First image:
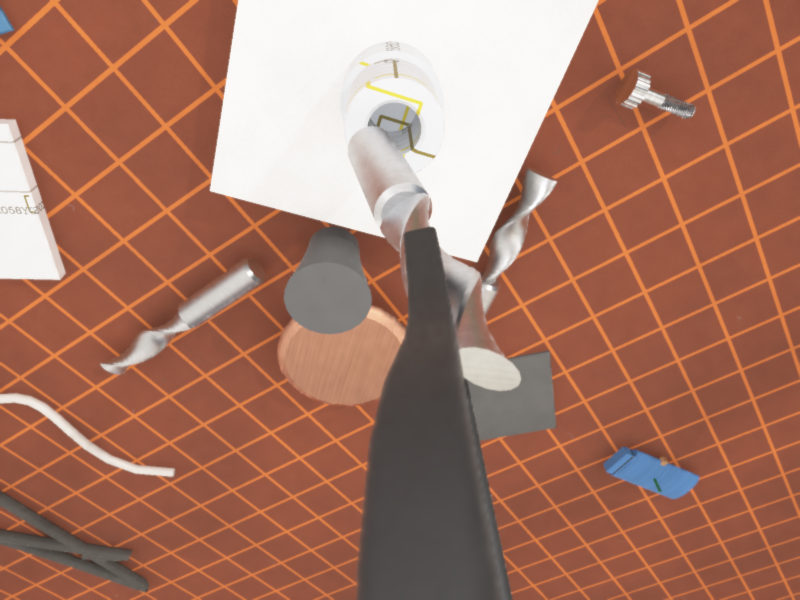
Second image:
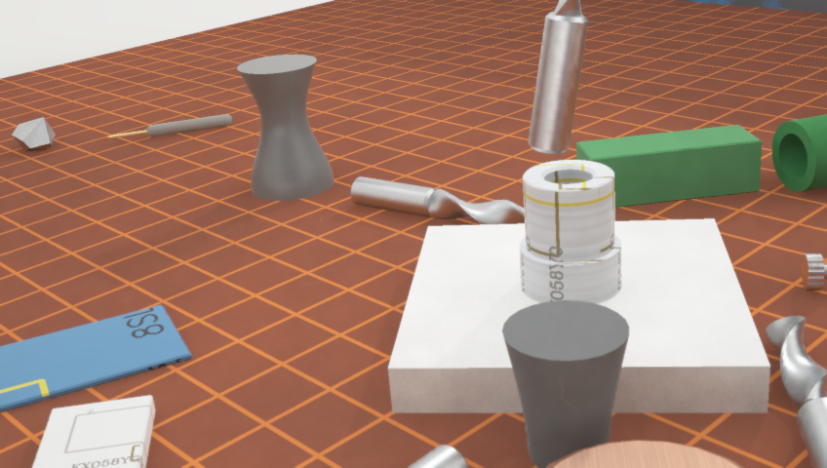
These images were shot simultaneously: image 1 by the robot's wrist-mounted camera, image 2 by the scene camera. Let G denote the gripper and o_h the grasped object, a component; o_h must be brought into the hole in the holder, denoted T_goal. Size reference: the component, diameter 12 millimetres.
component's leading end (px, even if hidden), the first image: (370, 148)
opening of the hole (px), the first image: (394, 131)
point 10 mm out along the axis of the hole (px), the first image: (395, 144)
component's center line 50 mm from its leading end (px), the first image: (418, 239)
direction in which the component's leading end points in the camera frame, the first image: [-0.21, -0.54, 0.81]
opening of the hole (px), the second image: (568, 174)
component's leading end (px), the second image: (547, 149)
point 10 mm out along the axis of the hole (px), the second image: (567, 142)
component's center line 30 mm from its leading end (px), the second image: (563, 46)
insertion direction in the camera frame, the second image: [0.08, 0.92, 0.38]
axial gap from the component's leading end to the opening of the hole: 9 mm
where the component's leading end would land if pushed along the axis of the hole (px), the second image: (548, 178)
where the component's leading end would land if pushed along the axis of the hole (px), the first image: (370, 136)
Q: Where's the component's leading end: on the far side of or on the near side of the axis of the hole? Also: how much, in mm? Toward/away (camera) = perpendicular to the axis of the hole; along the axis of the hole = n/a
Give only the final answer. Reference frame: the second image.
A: near side, 3 mm
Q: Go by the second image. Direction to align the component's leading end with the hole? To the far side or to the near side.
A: far side
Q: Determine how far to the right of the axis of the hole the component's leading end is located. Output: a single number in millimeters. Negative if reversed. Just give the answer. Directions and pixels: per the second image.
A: -6
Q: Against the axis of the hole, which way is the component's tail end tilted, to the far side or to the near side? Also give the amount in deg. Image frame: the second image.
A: far side, 4.0 degrees
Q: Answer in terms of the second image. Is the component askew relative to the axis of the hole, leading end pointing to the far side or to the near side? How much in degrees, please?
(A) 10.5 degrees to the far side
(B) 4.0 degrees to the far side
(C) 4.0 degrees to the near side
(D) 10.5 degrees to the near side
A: C
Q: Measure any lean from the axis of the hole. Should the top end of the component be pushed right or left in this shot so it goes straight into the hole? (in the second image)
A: Left.
